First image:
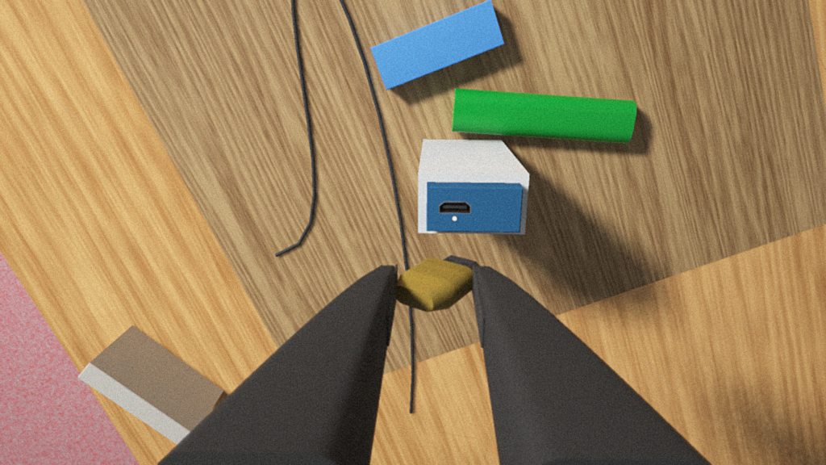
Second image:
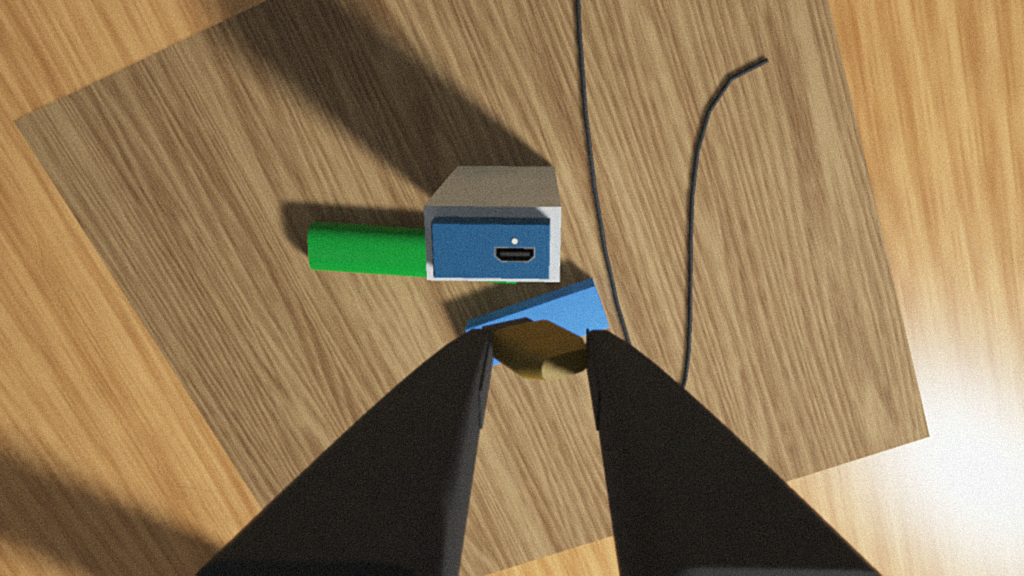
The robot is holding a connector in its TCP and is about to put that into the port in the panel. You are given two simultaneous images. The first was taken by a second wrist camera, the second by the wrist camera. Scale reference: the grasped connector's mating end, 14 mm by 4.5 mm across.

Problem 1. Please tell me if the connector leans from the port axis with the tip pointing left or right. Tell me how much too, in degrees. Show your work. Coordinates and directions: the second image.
Tip at (504, 328)
20 mm back along its center line: (544, 351)
If it were straight, that would be at (499, 360)
The difference has a component of 43.1 px right
At about 4.03 px/mm, that's 43.1 / 4.03 = 10.7 mm
Its back end leans asin(10.7 / 20) = 32° that way, so its tip points left
Final answer: 32° left
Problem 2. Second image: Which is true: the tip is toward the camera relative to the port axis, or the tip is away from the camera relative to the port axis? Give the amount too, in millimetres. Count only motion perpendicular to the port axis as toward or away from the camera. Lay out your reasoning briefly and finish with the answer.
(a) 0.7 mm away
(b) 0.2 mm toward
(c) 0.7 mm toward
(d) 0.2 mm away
The second image: tip at (504, 328), port at (514, 254)
The first image: tip at (463, 263), port at (454, 207)
Let g be the gap along the axis, d the offset away from the second image's camera, and s the offset to the right in the second image
s ≈ -0.2 mm
In the second image it looks 20.7 mm out along the axis: 0.28 g + 0.96 d = 20.7
In the first image it looks 19.4 mm out along the axis: 0.28 g - 0.92 d - 0.27 s = 19.4
Solving: g = 71.5 mm, d = 0.7 mm
Final answer: a
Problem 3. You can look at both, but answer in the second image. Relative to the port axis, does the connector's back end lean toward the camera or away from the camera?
Toward
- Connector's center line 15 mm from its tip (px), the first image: (439, 280)
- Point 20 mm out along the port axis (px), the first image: (456, 220)
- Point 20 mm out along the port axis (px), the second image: (512, 270)
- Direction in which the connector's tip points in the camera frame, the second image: [-0.53, -0.23, 0.82]
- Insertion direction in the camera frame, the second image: [0.02, -0.32, 0.95]
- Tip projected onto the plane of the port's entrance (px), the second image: (514, 256)
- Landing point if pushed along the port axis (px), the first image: (455, 206)
